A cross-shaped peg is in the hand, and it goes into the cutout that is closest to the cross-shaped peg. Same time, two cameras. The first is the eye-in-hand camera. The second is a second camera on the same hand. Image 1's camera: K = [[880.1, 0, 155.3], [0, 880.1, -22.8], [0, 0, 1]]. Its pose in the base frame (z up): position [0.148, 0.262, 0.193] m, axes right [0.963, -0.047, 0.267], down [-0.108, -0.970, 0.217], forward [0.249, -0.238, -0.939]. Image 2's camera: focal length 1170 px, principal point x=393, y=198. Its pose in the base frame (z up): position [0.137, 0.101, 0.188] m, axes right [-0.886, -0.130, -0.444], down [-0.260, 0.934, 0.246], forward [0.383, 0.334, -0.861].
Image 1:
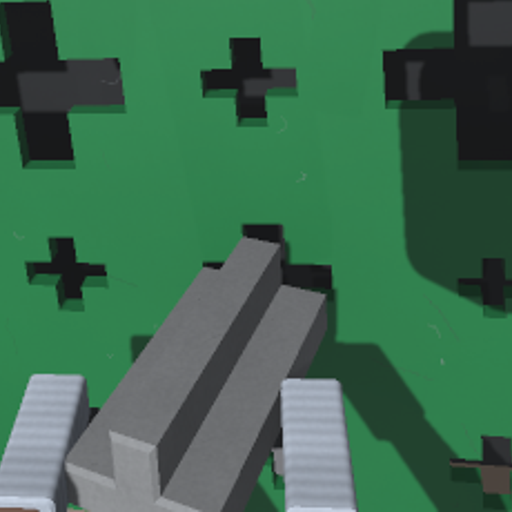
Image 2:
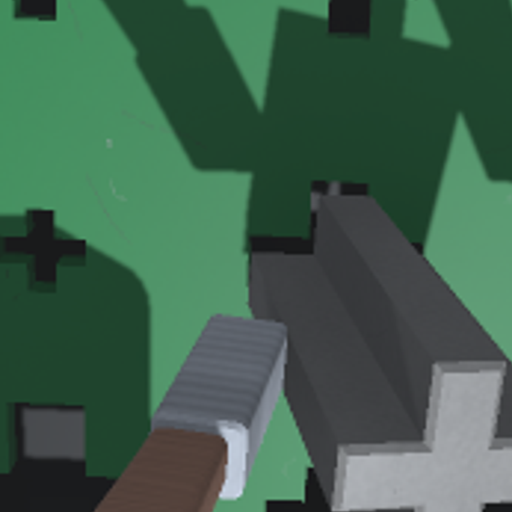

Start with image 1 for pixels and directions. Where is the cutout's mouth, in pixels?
x=267, y=281

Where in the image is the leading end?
x=265, y=294

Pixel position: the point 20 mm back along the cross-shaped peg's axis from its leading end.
x=223, y=364

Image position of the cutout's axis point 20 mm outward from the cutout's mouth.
x=255, y=351

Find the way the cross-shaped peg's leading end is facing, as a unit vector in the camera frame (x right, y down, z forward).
[0.45, -0.28, 0.85]

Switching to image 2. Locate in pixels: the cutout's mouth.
x=335, y=265

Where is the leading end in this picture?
x=335, y=276

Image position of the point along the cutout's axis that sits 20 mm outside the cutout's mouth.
x=334, y=324

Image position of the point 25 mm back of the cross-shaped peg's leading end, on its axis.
x=384, y=357

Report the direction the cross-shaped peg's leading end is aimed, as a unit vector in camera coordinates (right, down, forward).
[-0.27, -0.32, 0.91]

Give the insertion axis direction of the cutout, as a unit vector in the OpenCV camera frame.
[-0.04, -0.31, 0.95]

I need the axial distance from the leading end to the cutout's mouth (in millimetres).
4

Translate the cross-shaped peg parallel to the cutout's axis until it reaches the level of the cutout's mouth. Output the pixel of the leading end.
x=335, y=265

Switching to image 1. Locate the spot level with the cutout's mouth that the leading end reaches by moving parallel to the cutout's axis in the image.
x=267, y=281

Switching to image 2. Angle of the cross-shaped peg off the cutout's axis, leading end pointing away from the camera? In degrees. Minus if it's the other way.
-1

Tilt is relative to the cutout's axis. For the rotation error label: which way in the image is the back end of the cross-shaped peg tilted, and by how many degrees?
Right, 14°

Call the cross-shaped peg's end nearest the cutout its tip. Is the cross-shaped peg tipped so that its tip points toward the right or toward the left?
Its tip points toward the left.

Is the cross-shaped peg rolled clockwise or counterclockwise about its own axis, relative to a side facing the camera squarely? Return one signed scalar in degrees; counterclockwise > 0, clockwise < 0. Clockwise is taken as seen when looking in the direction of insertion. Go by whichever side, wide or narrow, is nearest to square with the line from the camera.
-34

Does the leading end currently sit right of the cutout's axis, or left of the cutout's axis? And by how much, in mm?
0 mm
